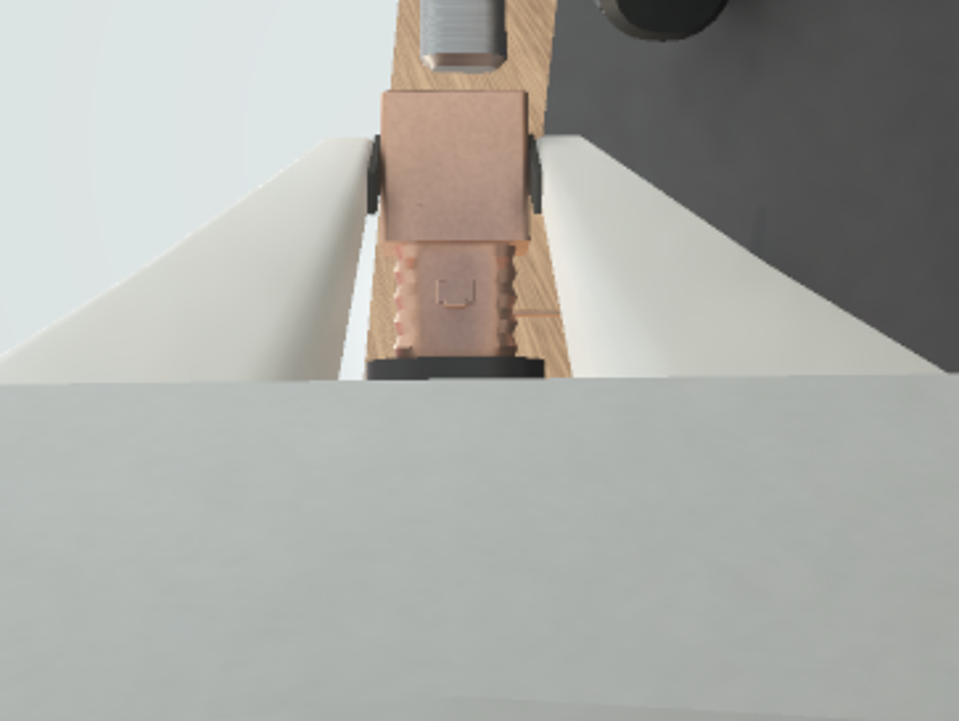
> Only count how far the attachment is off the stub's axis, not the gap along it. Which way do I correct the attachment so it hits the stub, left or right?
right
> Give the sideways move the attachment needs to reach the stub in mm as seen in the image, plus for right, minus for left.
+1.2 mm
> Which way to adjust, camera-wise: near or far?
Far.
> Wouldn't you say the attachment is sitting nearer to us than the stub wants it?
Yes
